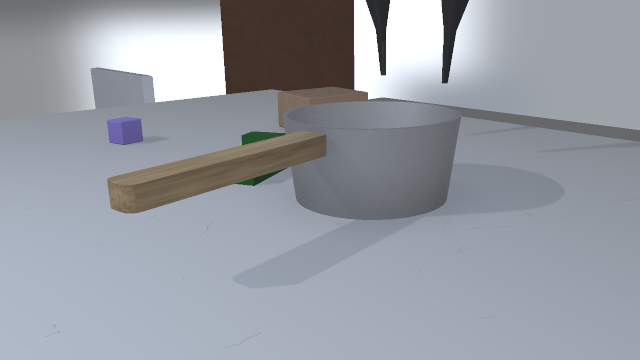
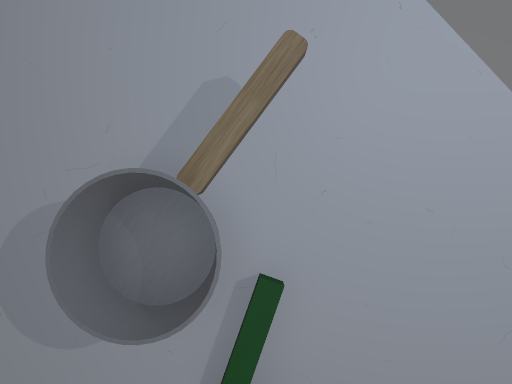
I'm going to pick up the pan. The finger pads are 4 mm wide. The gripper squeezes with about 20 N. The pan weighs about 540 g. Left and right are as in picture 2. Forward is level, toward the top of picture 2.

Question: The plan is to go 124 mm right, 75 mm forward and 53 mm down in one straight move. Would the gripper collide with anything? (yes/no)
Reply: yes
